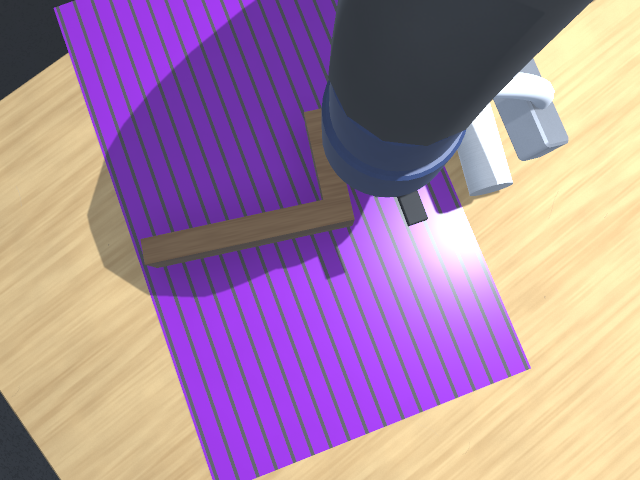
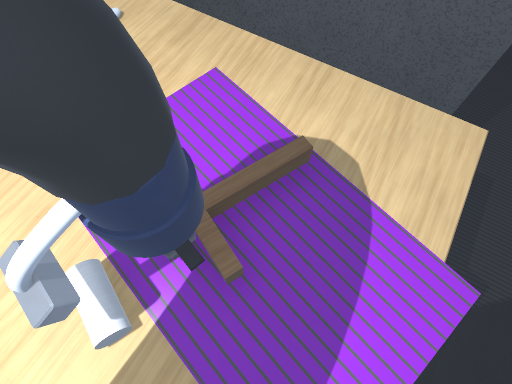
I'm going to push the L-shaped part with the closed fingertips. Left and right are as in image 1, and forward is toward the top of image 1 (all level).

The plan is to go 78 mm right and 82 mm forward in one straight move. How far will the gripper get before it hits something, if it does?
About 72 mm
